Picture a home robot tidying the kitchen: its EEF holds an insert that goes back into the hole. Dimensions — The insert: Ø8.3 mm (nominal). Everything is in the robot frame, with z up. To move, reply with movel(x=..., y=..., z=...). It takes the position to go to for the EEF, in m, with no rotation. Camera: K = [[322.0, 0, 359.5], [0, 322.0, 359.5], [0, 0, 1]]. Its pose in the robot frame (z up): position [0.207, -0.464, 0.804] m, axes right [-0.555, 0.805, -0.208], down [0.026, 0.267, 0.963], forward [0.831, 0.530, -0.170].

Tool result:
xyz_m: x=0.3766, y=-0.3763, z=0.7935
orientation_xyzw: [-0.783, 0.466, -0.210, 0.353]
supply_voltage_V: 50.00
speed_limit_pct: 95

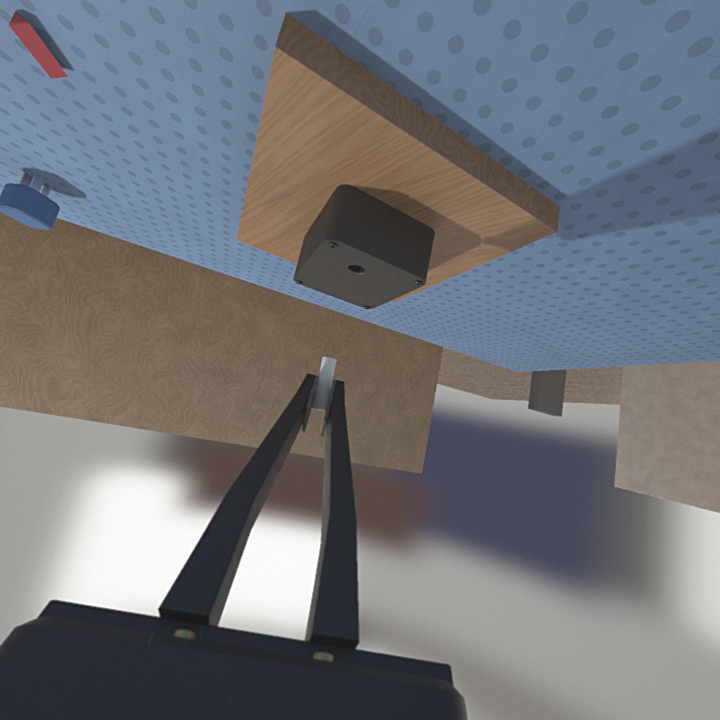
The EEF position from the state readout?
x=0.3766, y=-0.3763, z=0.7935
